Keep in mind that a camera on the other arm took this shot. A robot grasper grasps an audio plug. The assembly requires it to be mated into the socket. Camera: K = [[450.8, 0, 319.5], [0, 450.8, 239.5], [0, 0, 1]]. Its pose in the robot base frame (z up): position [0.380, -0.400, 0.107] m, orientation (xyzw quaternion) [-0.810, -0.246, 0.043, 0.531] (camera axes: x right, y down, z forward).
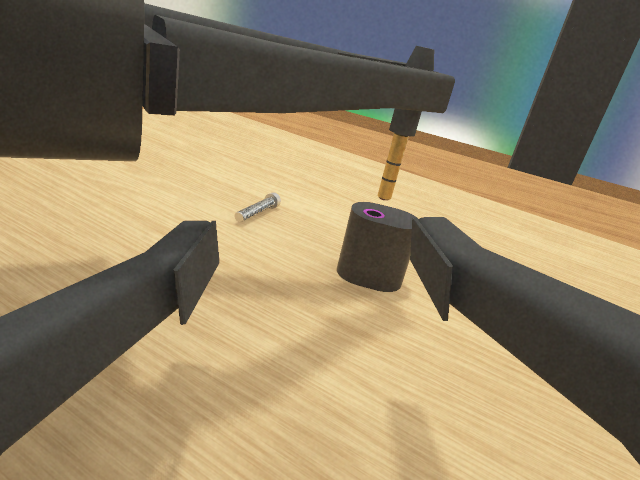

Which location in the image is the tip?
[383, 198]

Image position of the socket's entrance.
[374, 213]

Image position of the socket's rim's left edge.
[366, 211]

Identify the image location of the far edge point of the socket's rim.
[374, 211]

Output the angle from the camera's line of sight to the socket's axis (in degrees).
69 deg

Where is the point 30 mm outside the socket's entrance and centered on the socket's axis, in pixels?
[391, 149]

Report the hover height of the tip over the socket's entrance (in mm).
8.2 mm

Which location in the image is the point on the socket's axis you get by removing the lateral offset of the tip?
[378, 196]

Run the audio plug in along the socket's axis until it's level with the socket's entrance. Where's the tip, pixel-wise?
[379, 215]

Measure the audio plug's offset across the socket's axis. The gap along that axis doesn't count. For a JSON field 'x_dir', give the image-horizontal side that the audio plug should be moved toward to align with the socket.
left

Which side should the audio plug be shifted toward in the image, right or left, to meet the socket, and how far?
Left, 2.5 mm

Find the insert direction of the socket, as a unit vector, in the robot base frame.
[0.00, 0.00, -1.00]

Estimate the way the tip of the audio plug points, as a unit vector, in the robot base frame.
[0.00, 0.00, -1.00]

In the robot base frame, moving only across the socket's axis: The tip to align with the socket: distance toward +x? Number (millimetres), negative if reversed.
-2.6

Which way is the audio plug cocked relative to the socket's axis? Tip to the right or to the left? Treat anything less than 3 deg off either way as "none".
none
